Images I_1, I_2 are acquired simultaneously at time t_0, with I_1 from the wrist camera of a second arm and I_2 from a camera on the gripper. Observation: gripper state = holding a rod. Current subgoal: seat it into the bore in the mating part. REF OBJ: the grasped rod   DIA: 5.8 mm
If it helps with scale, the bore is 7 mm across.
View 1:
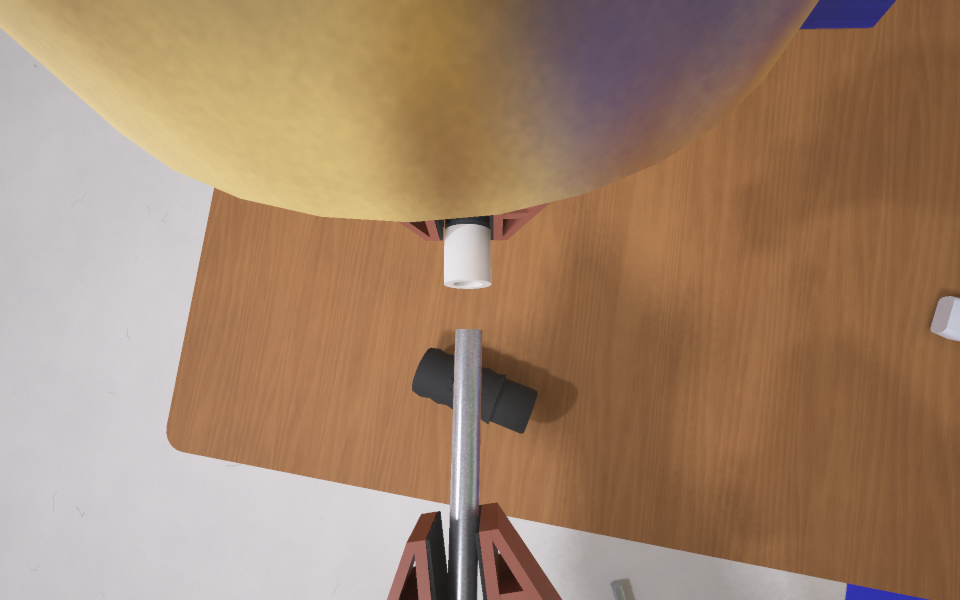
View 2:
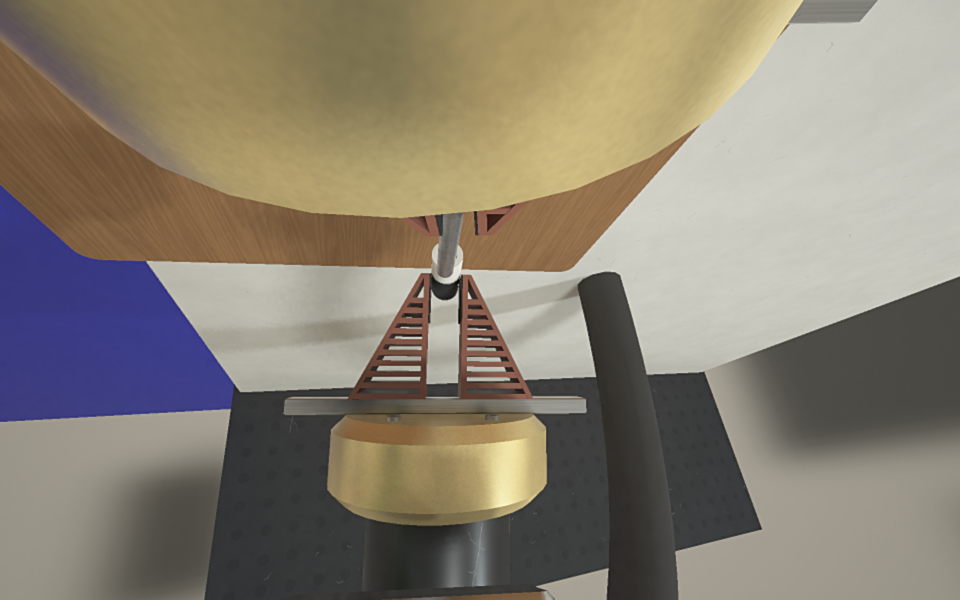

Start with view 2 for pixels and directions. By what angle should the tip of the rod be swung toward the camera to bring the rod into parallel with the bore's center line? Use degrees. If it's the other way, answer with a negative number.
0
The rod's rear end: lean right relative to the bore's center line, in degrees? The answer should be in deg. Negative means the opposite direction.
1
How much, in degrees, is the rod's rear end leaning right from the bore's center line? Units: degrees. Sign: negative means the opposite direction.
1
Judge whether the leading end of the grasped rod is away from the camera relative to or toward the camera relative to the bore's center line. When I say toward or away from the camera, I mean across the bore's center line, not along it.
Toward
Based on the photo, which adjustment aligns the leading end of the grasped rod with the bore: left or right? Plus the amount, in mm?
0 mm
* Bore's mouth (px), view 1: [467, 284]
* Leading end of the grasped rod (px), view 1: [468, 330]
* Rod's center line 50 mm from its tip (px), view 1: [462, 587]
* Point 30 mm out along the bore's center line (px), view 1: [467, 406]
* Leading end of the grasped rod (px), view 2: [445, 270]
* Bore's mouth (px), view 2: [447, 254]
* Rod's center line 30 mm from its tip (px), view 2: [451, 222]
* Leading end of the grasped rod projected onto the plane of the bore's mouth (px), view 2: [443, 285]
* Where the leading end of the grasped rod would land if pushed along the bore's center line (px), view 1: [468, 272]
